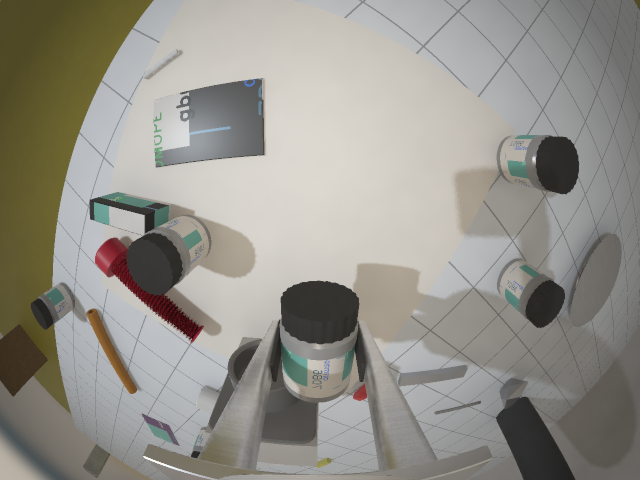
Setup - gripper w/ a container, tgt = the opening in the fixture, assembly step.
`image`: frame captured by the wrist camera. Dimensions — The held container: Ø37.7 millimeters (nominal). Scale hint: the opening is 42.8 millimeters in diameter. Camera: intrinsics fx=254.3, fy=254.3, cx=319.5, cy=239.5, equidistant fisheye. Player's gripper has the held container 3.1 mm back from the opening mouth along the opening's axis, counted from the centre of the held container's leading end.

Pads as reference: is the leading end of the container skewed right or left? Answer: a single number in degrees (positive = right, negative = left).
-2
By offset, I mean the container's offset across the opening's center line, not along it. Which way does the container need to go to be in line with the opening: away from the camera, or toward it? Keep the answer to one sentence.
It needs to go away from the camera.
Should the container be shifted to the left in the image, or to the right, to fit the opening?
It should be shifted to the left.
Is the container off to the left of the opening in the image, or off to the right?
It's off to the right.
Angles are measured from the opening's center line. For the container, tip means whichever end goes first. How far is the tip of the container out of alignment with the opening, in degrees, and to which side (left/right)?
2 degrees, left
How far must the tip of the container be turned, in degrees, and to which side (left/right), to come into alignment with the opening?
2 degrees, right
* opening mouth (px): (265, 362)
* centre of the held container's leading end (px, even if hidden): (316, 379)
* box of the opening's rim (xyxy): [233, 341, 299, 388]
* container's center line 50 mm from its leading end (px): (319, 309)
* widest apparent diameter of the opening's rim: 66 px
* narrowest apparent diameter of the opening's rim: 46 px
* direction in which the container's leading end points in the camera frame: [-0.04, 0.95, 0.31]
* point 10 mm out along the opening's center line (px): (263, 351)
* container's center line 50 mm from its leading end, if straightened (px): (315, 309)
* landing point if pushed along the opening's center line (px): (316, 382)
